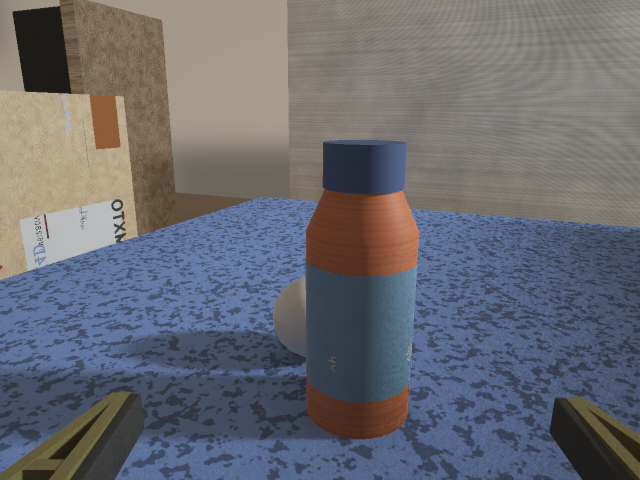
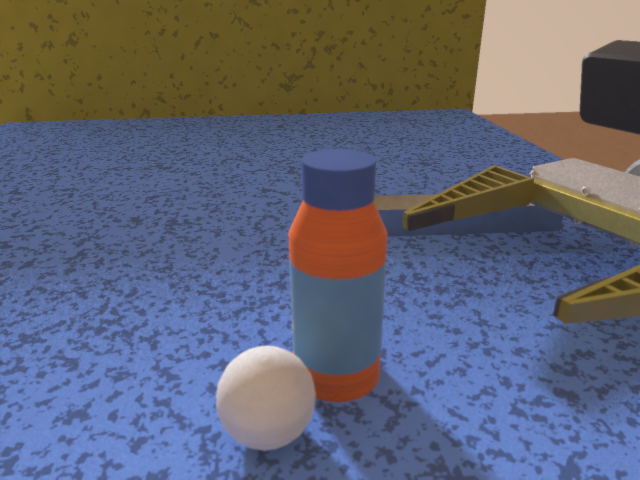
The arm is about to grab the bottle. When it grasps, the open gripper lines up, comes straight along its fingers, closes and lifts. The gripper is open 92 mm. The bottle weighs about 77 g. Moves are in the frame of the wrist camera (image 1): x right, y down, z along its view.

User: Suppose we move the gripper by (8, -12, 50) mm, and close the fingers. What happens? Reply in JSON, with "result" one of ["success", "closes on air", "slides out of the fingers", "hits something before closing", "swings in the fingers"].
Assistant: {"result": "slides out of the fingers"}

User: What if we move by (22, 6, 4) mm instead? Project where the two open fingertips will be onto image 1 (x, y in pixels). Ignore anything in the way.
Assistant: (242, 429) and (635, 434)

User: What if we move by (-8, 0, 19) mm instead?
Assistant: (141, 384) and (486, 388)
